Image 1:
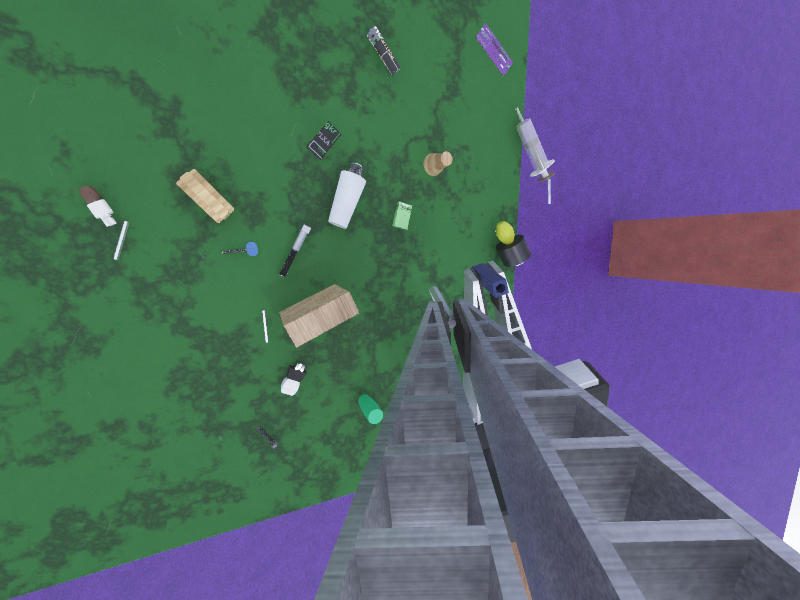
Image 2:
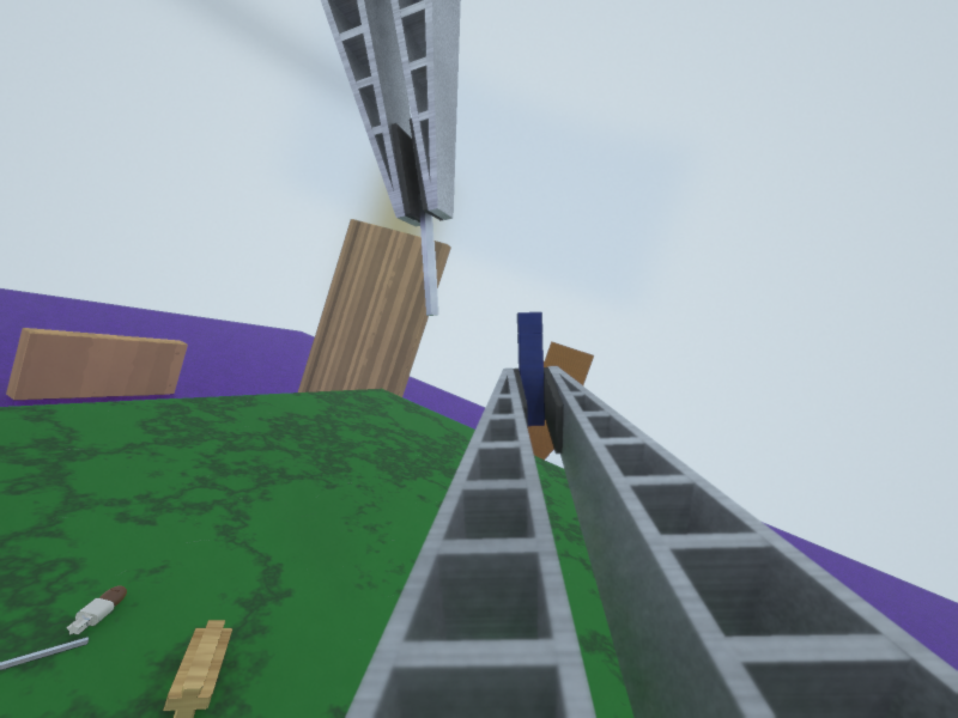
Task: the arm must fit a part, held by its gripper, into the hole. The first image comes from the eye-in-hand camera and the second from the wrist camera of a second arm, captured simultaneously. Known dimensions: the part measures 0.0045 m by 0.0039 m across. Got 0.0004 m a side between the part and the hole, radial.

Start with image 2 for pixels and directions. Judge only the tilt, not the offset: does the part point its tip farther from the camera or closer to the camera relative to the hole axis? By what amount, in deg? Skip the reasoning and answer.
farther, 0.9°

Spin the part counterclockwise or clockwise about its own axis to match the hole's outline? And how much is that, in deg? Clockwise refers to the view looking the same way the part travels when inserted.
Hard to tell from this view: somewhere between 15.0° clockwise and 13.0° counterclockwise. I'd look again from closer, or from another side.

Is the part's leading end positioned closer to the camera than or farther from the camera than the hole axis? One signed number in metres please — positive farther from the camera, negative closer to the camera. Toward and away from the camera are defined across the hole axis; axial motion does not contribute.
0.0110

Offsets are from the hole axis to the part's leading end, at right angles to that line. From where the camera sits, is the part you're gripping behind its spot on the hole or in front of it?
Behind

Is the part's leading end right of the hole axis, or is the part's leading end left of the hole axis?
left

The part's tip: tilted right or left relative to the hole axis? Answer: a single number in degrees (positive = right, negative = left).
0.7
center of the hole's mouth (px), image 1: [500, 288]
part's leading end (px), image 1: [433, 290]
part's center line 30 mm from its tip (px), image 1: [446, 314]
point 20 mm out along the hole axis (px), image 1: [517, 302]
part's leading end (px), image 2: [432, 315]
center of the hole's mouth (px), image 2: [529, 312]
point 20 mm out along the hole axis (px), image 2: [527, 246]
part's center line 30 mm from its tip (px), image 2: [426, 224]
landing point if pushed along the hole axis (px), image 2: [432, 316]
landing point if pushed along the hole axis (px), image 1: [433, 289]
